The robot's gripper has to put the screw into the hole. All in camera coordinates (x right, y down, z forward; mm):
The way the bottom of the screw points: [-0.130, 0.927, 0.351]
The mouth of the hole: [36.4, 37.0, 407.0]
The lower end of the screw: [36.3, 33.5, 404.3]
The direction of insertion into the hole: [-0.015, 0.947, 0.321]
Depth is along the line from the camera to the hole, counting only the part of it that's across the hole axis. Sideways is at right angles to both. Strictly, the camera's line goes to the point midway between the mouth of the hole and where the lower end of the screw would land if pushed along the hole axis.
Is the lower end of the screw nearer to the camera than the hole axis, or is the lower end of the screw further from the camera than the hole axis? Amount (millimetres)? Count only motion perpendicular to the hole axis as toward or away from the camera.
nearer, 1.5 mm
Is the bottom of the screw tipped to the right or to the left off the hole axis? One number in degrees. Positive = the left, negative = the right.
+7
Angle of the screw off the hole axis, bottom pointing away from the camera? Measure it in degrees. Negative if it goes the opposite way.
+1
